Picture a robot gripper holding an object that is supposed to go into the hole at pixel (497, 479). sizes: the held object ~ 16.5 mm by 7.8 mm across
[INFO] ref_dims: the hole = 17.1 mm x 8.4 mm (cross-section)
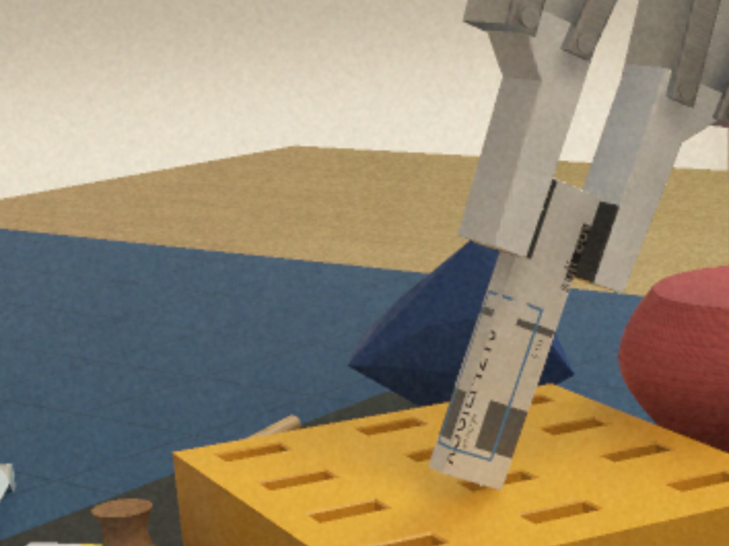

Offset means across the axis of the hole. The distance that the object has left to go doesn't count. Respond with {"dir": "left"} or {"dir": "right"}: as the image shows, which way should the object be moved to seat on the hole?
{"dir": "right"}

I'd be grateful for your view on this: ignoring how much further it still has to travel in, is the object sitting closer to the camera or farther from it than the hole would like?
closer

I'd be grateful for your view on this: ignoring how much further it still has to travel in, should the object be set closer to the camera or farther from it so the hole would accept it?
farther

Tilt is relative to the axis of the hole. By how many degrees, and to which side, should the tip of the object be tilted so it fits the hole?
22.1° to the right

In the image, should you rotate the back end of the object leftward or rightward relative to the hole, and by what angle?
Leftward, 22.1°

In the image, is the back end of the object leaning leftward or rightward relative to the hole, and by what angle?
Rightward, 22.1°

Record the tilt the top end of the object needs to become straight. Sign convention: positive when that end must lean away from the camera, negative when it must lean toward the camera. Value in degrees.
-11.8°

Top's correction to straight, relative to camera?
11.8° toward the camera.

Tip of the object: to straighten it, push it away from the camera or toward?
Away
